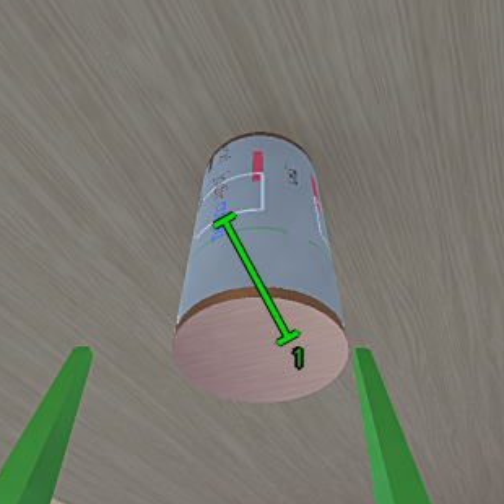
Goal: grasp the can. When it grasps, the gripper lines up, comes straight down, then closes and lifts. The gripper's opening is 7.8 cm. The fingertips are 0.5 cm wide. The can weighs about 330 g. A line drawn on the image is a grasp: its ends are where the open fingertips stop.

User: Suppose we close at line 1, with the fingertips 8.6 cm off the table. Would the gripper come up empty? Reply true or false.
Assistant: false
